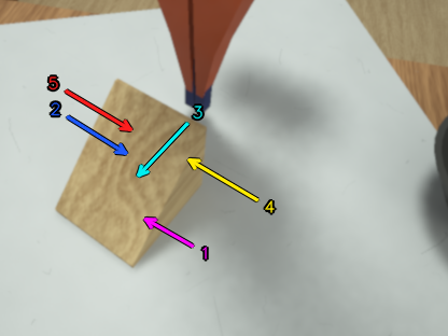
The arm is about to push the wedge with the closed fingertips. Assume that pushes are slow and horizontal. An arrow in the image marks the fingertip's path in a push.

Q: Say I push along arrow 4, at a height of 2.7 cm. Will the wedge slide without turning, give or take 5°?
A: No.

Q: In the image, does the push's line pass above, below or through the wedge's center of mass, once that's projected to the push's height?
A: Above it

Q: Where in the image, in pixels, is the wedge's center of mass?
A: (138, 169)

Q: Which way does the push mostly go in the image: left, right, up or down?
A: left
